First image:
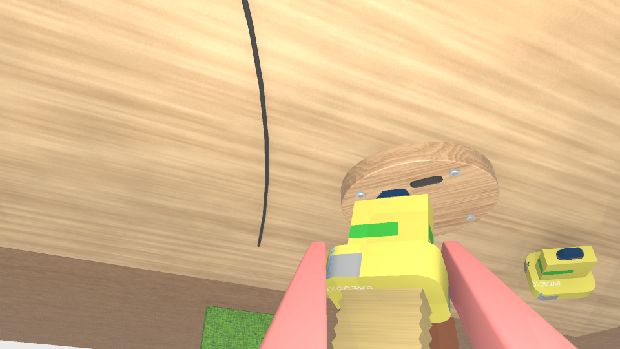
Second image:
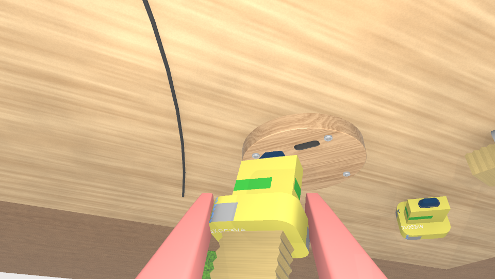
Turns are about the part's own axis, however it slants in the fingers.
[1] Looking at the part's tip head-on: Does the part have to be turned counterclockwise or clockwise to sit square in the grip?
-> counterclockwise
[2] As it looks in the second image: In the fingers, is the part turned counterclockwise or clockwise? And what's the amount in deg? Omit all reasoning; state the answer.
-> counterclockwise, 20°
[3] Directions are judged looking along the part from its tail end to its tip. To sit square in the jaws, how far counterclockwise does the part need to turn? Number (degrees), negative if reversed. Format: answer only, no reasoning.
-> -20
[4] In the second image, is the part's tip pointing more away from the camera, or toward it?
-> away
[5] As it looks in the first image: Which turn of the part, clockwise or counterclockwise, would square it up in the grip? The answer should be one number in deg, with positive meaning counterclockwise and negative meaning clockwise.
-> -20
